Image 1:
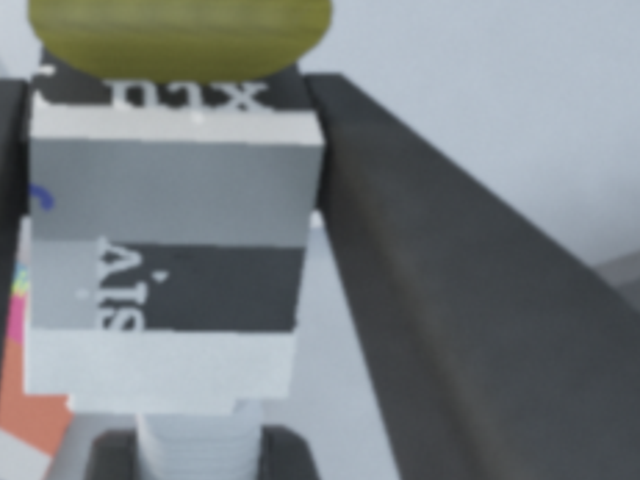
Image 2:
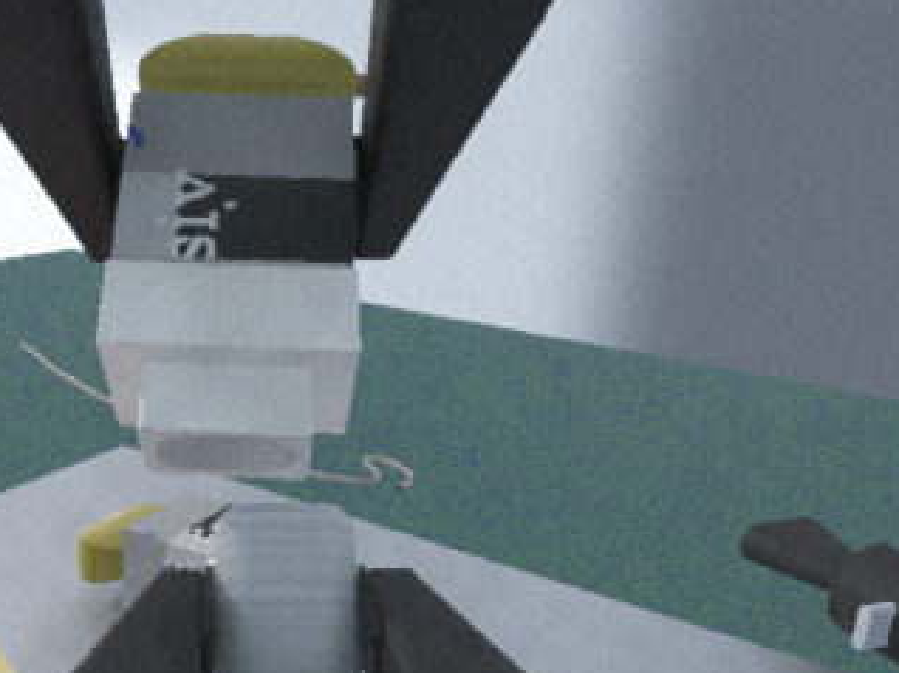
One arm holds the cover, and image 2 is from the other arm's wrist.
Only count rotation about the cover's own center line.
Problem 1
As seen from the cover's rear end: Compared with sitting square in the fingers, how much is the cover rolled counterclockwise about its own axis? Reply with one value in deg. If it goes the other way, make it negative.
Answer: 0.1
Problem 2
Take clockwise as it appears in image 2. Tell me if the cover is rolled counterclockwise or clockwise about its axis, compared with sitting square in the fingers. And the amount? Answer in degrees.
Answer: clockwise, 0.1°
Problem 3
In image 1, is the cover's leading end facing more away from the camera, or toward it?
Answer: away
